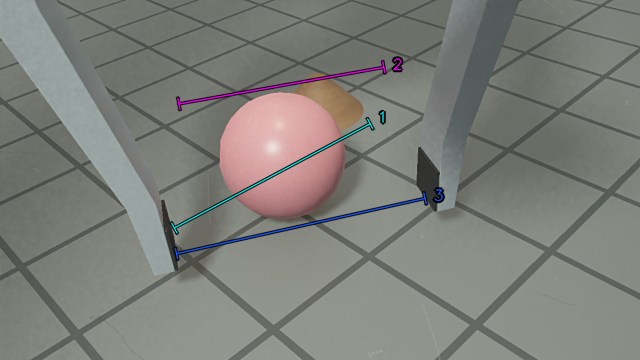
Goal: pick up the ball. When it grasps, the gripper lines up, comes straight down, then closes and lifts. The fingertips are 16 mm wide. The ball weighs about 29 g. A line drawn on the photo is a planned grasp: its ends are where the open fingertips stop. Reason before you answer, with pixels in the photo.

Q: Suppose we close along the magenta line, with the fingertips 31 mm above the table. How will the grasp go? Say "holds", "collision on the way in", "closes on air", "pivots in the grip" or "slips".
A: Open fingertips: (178, 103) and (383, 67)
Way in: clear.
Between the pads: nothing. They close 8 mm to the side of it.
Answer: closes on air
